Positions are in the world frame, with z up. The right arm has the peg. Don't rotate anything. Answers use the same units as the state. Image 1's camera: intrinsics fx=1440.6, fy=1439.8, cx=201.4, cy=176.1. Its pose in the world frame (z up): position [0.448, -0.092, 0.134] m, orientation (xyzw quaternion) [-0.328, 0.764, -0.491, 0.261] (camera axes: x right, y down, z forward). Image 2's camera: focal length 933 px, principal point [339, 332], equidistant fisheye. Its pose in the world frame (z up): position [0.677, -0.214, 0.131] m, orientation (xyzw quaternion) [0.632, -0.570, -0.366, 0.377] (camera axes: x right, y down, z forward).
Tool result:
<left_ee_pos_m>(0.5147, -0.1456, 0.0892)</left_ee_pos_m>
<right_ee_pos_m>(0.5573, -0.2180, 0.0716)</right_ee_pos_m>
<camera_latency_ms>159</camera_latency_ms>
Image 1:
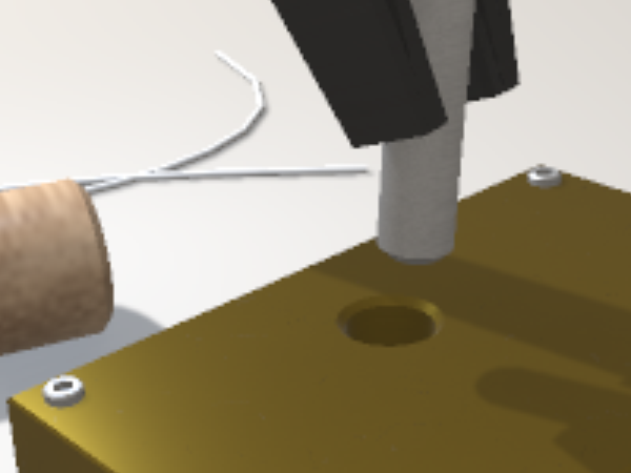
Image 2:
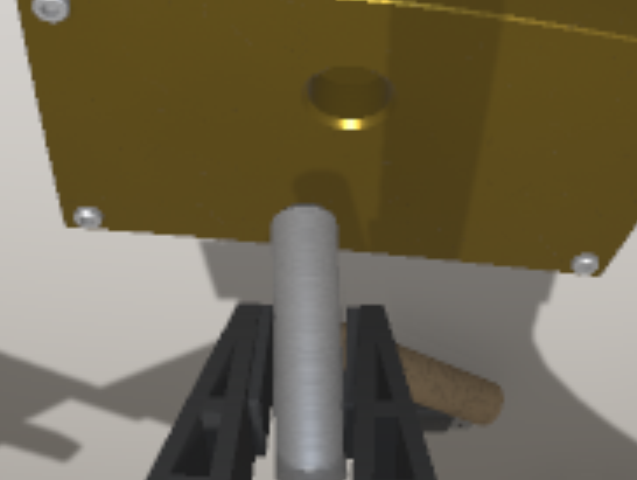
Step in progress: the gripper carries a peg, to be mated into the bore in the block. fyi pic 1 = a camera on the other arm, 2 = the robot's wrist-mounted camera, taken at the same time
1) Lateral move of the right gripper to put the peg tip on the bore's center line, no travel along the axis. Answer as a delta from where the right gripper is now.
(0.0098, -0.0055, 0.0000)
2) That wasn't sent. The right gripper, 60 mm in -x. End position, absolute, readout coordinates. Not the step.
(0.4973, -0.2180, 0.0716)
